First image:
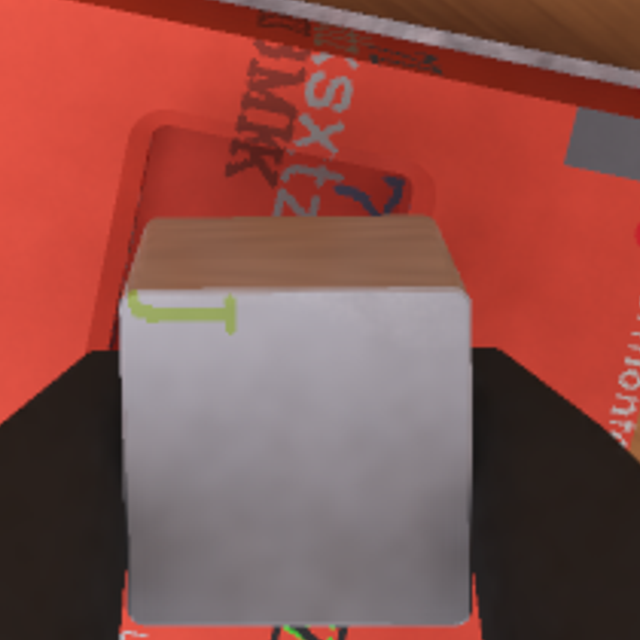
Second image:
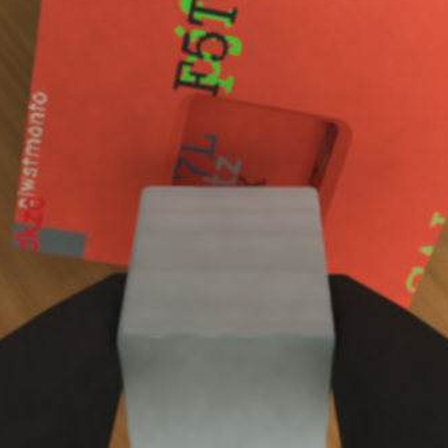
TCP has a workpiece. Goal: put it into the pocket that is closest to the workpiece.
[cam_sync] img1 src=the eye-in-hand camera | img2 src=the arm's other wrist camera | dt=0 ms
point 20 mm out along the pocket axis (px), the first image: (251, 360)
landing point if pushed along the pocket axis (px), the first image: (293, 287)

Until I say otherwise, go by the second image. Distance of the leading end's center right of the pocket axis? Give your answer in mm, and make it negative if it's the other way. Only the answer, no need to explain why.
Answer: -3.4

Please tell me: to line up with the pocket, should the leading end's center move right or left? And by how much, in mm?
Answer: right, 3.4 mm
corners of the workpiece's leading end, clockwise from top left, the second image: (141, 185), (318, 185), (310, 307), (151, 306)

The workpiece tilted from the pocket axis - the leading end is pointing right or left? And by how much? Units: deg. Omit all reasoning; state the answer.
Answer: right, 1°

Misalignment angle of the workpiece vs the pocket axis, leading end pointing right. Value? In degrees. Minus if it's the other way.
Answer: 1

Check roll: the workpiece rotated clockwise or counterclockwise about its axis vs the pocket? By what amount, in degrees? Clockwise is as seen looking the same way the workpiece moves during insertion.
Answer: counterclockwise, 13°

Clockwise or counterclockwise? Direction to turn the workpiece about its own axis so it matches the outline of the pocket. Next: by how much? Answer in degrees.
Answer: clockwise, 13°
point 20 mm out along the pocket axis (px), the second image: (253, 260)

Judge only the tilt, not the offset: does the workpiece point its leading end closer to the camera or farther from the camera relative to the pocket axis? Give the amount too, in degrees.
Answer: closer, 5°

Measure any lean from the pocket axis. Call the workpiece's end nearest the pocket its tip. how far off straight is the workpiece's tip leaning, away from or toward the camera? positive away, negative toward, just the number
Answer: -5°
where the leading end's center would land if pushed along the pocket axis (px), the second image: (229, 176)
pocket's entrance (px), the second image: (250, 179)
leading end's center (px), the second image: (230, 249)
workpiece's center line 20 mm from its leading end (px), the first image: (295, 437)
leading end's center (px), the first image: (292, 359)
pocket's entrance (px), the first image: (257, 281)
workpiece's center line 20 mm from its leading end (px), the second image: (227, 368)

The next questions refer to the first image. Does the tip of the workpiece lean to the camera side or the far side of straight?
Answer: It leans to the far side, by 5°.
